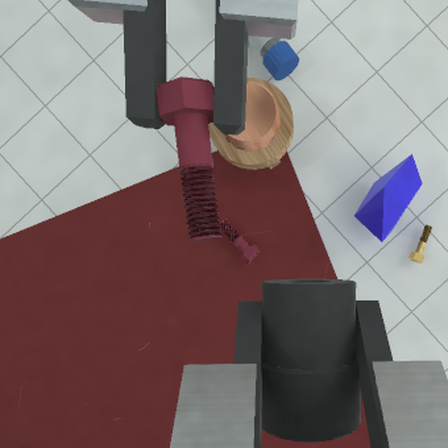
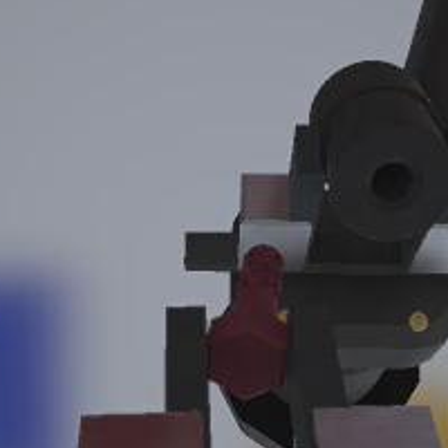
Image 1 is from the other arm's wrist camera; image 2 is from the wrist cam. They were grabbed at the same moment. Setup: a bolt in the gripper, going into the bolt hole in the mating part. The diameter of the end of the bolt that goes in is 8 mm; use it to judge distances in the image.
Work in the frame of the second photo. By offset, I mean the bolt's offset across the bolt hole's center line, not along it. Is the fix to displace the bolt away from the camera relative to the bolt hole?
No

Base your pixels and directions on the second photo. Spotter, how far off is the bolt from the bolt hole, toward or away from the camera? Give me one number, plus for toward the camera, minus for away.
-4.9 mm

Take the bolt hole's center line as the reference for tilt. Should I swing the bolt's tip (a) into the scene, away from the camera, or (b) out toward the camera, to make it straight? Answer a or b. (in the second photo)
b

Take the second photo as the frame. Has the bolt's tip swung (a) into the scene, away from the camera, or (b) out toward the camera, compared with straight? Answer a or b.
a

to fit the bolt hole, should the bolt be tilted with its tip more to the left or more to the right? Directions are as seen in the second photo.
left

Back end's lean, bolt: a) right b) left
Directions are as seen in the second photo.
b

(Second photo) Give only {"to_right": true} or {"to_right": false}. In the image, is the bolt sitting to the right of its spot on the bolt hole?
{"to_right": false}

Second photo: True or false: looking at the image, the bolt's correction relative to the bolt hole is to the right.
True

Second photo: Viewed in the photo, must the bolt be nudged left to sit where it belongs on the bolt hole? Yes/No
No
